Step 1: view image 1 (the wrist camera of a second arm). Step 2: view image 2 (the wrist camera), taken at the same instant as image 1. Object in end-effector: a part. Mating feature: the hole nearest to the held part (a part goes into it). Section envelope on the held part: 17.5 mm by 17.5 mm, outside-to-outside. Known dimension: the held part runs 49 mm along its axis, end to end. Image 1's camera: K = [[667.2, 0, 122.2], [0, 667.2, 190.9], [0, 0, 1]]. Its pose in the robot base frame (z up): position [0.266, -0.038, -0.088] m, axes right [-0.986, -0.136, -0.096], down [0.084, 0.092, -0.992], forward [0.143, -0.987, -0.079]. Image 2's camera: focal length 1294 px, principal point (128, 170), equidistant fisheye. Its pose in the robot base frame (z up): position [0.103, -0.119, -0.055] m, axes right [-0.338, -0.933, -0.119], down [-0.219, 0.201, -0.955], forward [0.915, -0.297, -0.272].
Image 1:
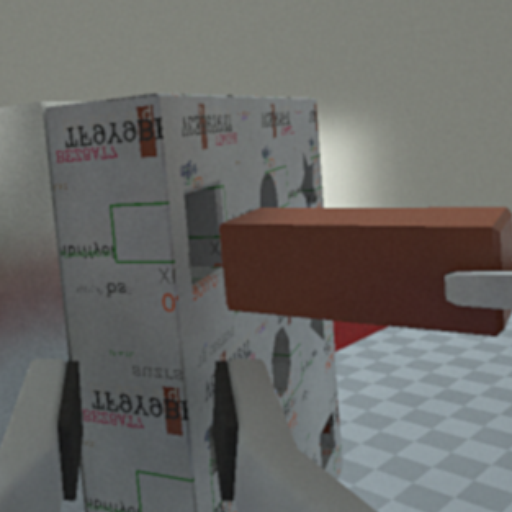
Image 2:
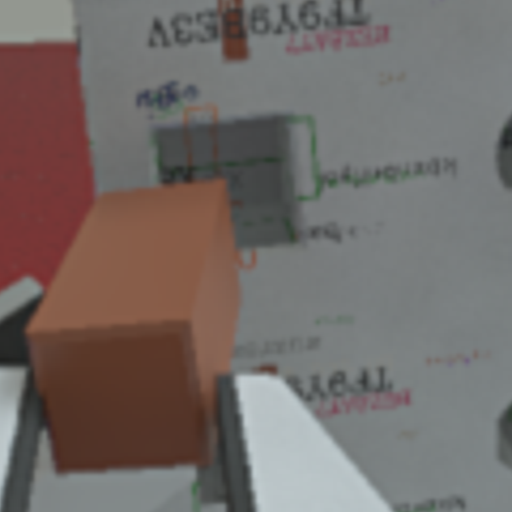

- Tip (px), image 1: (240, 256)
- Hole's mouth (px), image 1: (207, 233)
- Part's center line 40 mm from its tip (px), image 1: (451, 266)
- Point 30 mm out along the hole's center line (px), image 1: (344, 230)
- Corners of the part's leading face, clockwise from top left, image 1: (219, 227), (253, 213), (259, 283), (226, 303)
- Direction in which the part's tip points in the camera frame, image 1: [-0.80, 0.02, 0.60]
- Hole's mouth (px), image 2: (227, 189)
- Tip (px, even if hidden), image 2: (172, 242)
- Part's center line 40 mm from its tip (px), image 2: (130, 369)
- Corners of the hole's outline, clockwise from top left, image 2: (151, 131), (288, 116), (299, 245), (166, 260)
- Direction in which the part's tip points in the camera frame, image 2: [0.15, -0.30, 0.94]
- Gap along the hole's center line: 10.3 mm
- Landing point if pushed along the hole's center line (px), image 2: (170, 219)
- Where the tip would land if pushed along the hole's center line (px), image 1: (193, 256)
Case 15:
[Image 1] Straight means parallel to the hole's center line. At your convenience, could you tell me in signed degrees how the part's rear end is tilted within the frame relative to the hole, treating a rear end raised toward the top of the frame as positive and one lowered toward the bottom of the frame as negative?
-2°
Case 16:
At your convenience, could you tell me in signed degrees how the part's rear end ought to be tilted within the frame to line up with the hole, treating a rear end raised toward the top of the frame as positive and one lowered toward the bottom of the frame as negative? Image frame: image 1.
+2°
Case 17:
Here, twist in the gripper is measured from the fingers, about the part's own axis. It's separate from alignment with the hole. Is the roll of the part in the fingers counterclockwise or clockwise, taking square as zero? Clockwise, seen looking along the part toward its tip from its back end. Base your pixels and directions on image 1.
Counterclockwise
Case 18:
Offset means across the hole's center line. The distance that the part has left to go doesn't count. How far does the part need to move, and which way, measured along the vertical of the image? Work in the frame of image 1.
5.2 mm toward the top
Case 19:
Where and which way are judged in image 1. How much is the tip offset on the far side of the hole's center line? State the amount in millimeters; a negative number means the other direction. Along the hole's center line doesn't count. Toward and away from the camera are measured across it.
-7.8
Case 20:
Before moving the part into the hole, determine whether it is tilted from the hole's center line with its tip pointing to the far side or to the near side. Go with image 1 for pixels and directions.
Far side
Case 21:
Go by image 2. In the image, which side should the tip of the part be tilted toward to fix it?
Left
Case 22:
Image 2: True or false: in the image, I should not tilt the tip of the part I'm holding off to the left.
False
